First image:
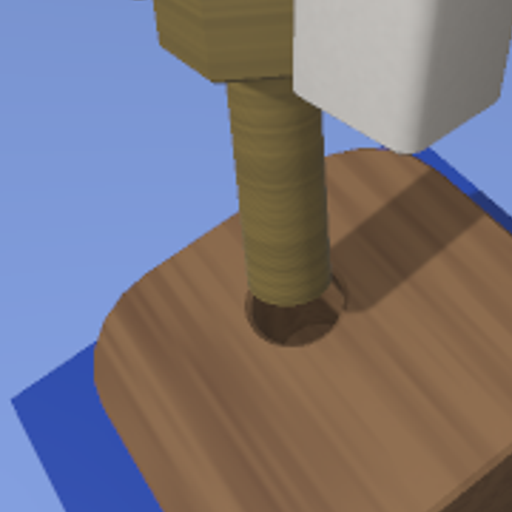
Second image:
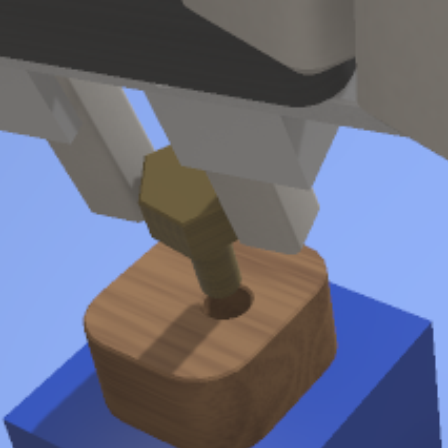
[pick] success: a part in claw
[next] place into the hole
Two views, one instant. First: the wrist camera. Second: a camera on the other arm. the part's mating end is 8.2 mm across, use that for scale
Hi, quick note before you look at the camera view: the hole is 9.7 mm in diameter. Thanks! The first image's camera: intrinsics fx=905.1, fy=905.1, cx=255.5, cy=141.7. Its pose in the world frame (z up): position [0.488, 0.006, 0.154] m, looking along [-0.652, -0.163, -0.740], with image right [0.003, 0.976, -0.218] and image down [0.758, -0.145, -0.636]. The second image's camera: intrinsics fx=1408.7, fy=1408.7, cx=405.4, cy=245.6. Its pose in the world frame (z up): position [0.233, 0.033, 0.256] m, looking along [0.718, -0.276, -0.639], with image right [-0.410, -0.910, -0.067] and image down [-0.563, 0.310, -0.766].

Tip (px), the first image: (289, 278)
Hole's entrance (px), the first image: (296, 299)
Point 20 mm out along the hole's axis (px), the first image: (253, 181)
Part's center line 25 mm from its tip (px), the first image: (269, 41)
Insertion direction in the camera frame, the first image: [0.22, 0.64, 0.74]
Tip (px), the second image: (220, 279)
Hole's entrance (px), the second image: (226, 301)
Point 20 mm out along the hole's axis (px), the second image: (210, 221)
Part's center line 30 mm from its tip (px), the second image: (195, 201)
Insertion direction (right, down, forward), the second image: [0.07, 0.77, 0.64]
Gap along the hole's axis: 0.5 cm
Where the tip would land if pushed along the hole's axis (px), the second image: (224, 299)
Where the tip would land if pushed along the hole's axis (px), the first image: (299, 305)

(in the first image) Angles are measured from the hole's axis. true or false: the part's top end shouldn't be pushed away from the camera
true

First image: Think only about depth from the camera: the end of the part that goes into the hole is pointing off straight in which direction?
Toward the camera

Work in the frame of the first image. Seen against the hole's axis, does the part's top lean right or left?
Right
